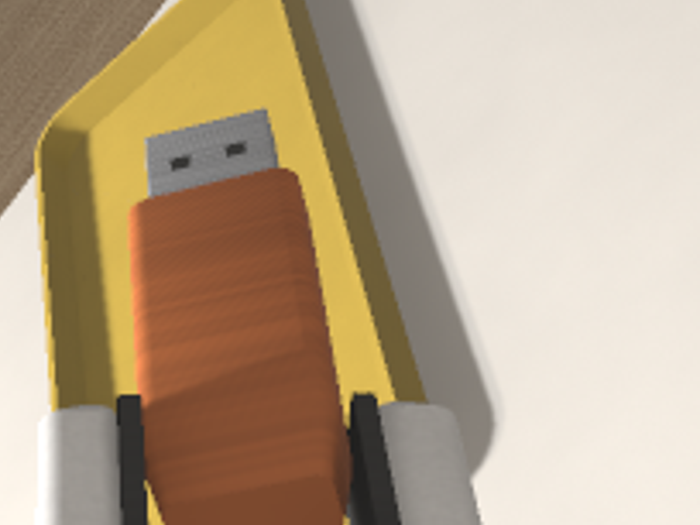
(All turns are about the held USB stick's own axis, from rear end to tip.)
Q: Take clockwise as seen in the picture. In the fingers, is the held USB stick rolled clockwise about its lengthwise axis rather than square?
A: no

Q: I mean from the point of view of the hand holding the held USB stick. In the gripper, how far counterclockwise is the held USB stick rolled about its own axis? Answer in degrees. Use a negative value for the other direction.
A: 16
